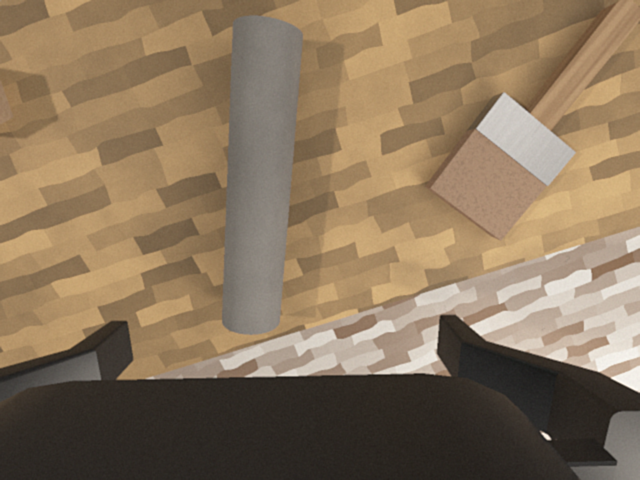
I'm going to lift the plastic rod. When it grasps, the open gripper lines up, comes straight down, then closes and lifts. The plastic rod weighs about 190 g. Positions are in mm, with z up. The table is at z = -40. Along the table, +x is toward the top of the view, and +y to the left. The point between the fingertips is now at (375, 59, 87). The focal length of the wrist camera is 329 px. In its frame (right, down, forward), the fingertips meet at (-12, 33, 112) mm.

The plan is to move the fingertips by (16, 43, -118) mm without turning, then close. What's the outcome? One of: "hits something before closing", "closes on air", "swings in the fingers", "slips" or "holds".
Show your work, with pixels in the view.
Open fingertips: (158, 226) and (313, 224)
Their height above the table: 9 mm
Way in: clear.
The fingers overlap it by 30 mm from their tips.
Width at the pads: 41 mm
Once gripped, the pads press on it about 10° from head-on.
Weight: about 190 g
Center of mass: (259, 189), 24 mm horizontally from the middle of where it's gripped
The pads can hold that.
Answer: holds
